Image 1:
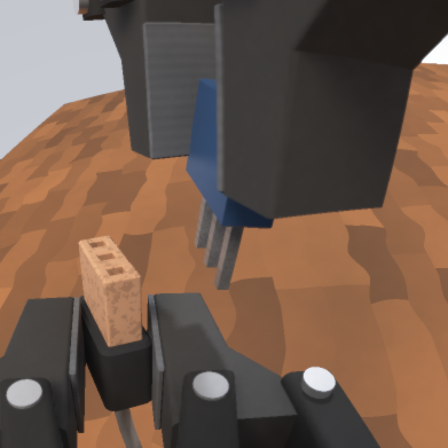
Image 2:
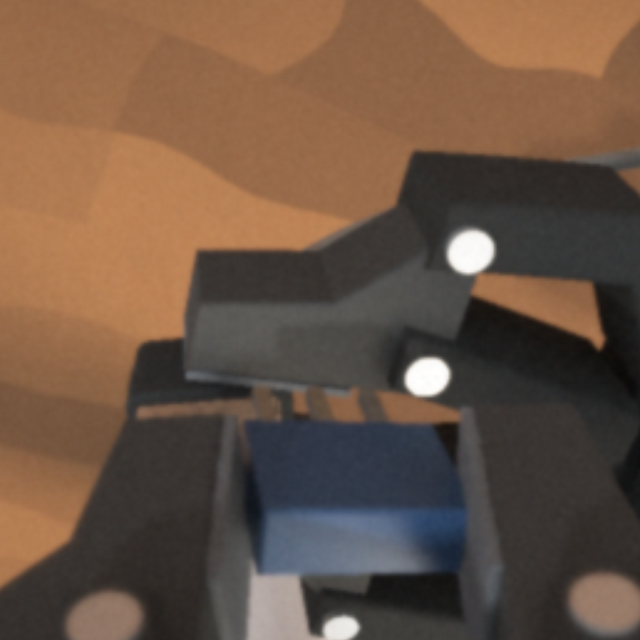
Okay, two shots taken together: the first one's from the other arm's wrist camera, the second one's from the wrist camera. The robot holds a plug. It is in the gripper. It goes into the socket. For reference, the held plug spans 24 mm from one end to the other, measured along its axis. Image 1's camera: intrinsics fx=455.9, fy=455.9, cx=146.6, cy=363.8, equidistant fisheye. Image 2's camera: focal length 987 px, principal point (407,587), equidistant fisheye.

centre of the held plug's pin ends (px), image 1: (210,264)
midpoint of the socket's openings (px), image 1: (106,255)
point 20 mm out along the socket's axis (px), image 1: (99,124)
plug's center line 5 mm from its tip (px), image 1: (217,232)
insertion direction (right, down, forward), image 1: [0.01, 0.77, 0.63]
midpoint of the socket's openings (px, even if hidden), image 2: (205,484)
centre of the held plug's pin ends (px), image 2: (313,393)
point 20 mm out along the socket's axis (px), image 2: (196,626)
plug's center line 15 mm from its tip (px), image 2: (344,480)
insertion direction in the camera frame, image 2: [-0.11, -0.70, 0.71]
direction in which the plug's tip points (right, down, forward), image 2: [-0.25, -0.63, 0.73]
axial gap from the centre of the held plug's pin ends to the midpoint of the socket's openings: 2 mm
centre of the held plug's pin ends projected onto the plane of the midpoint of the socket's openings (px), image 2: (313,383)
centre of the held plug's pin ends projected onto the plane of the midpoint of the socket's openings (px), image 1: (209,276)
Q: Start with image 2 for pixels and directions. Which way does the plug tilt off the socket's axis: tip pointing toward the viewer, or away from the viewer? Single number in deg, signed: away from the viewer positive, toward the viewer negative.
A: 5
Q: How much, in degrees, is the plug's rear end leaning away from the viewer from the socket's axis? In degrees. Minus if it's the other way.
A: -5
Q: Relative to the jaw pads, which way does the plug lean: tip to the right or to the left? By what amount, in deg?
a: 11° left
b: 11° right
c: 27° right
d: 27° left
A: a
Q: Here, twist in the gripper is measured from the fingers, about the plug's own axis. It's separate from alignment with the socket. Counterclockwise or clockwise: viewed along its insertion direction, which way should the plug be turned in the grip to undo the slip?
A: It should be turned counterclockwise in the grip.
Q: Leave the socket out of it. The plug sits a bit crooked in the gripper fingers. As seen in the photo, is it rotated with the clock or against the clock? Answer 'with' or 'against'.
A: with
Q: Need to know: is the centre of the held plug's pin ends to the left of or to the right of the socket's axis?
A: right
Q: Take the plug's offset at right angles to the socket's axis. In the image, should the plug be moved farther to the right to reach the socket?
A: No
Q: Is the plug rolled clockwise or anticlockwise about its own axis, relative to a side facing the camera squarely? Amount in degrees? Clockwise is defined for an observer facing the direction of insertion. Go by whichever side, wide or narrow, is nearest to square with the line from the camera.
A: 24° clockwise
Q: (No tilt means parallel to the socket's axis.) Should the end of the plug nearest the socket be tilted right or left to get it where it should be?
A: right
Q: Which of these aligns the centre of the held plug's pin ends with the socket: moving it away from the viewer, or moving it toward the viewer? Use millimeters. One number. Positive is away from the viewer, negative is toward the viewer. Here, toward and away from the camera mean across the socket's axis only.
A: 12
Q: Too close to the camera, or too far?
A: Too close.
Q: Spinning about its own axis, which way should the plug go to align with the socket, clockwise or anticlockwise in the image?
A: It should go anticlockwise.
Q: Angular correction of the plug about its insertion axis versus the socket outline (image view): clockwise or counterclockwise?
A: counterclockwise
